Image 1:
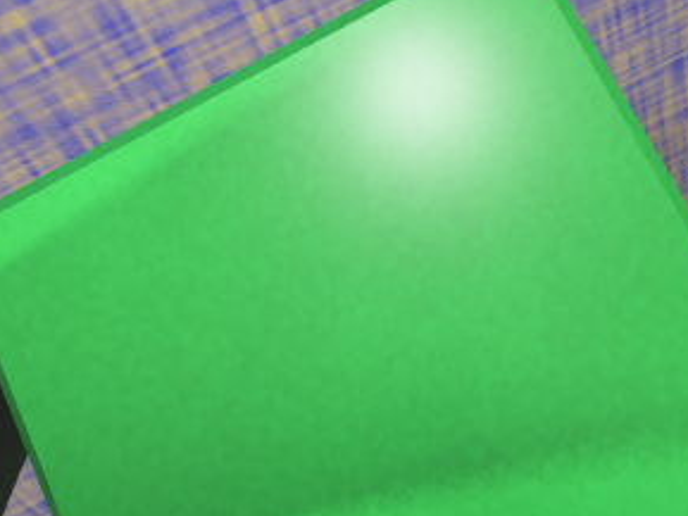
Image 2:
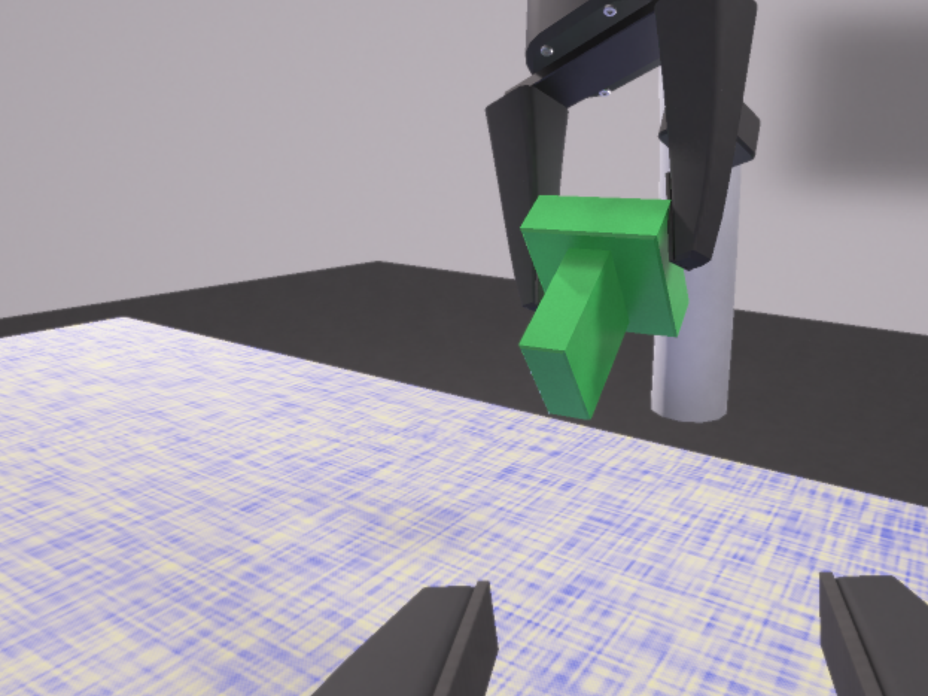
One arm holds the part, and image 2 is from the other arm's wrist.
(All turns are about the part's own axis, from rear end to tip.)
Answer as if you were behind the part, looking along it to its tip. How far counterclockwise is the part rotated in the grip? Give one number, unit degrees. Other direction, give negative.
25
